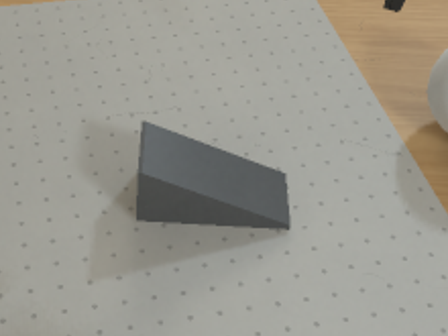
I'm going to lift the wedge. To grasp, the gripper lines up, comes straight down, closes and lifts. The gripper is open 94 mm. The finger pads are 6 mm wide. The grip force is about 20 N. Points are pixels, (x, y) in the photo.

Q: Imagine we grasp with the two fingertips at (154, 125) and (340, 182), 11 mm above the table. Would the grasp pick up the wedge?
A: No.
